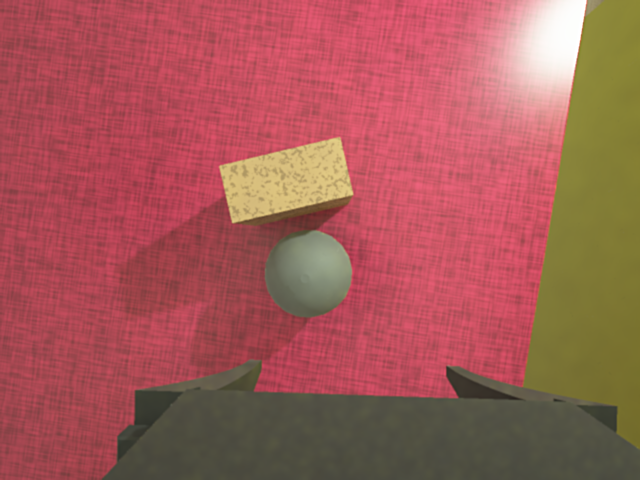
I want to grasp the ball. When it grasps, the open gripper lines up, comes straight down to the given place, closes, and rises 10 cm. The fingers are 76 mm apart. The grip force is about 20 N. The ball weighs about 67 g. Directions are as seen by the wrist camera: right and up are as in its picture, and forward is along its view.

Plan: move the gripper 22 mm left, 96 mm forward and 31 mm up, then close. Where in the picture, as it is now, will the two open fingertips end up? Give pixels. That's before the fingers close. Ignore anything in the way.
(252, 271) and (364, 273)

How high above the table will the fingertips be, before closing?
36 mm

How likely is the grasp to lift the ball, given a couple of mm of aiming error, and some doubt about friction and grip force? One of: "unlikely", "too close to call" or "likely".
likely
